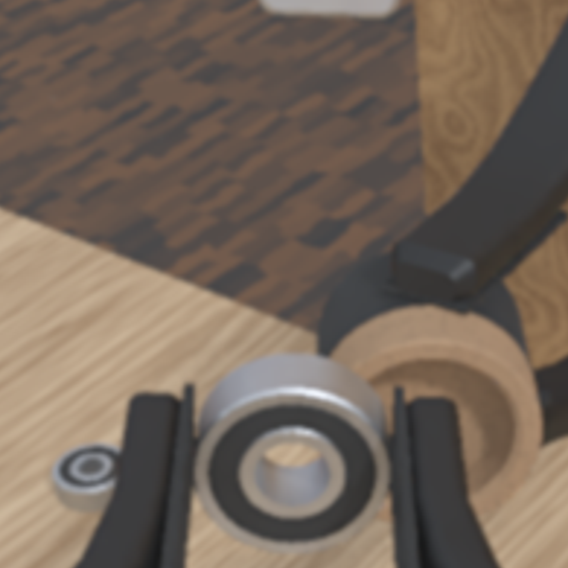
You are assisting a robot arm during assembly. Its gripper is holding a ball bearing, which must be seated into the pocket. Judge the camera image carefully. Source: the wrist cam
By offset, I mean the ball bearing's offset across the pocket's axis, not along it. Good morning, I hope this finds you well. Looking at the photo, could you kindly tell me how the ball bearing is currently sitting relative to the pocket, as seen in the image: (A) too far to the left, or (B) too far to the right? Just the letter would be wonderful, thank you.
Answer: A

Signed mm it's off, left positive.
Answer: 15.1 mm

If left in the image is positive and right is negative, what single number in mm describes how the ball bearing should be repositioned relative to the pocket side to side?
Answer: -15.1 mm

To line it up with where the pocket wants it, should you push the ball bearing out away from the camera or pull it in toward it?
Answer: Push out

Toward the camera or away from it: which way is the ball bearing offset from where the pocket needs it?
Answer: Toward
